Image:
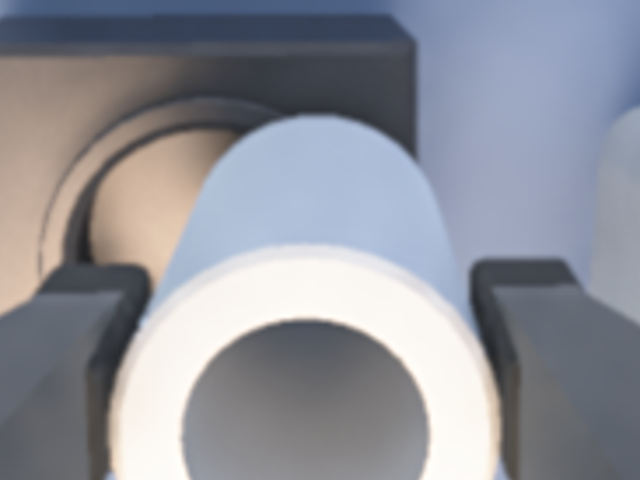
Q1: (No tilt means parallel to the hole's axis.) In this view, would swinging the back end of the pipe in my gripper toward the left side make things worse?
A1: Yes
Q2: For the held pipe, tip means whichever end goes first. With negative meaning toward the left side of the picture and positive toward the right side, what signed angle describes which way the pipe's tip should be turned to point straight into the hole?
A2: -2°
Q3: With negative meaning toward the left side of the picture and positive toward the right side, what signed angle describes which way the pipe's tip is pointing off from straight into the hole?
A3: +2°
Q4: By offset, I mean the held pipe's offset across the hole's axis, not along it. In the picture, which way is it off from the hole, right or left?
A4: right
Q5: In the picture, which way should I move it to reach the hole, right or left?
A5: left
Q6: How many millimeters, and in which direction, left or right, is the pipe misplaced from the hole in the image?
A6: 12.7 mm, right
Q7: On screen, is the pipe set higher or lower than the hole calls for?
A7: higher
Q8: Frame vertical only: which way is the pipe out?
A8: Toward the top
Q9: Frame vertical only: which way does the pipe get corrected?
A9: Toward the bottom
